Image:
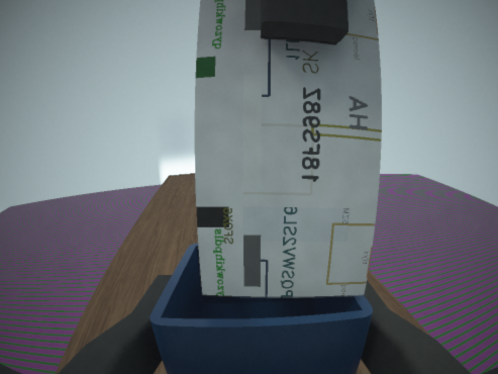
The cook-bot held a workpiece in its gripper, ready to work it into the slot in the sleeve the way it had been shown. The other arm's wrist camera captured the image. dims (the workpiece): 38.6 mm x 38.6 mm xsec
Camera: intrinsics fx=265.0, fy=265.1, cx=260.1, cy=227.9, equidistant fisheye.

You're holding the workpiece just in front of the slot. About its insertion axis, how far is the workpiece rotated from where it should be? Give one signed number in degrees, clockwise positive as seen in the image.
+3°

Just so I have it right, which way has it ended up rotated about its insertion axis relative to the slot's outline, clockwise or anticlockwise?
Clockwise

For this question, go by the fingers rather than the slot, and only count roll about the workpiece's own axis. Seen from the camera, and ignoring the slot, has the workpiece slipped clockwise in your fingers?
Yes

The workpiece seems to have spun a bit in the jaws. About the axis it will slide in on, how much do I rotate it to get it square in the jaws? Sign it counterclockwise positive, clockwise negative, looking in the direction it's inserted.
3°

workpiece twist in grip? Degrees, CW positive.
+3°

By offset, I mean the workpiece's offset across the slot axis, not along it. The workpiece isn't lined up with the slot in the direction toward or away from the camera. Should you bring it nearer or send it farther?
Nearer

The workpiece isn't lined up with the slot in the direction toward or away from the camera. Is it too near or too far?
Too far

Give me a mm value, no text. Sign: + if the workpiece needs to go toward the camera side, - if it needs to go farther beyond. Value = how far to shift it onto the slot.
2

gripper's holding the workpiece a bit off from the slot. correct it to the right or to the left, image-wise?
to the left

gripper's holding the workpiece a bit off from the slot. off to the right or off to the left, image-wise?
to the right

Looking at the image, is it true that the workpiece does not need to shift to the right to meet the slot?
Yes
